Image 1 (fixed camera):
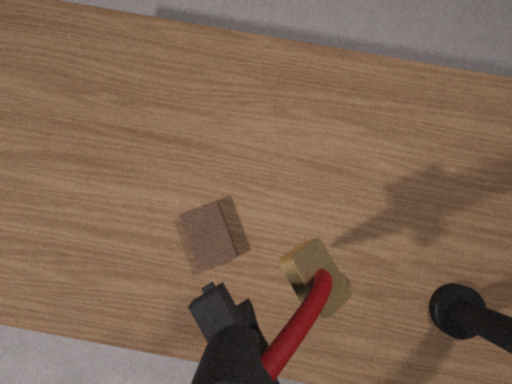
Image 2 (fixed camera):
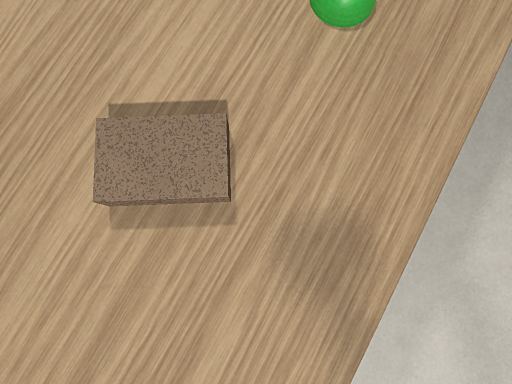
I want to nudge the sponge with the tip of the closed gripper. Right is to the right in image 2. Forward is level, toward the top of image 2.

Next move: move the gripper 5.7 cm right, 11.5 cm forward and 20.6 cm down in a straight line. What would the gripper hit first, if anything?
The dome
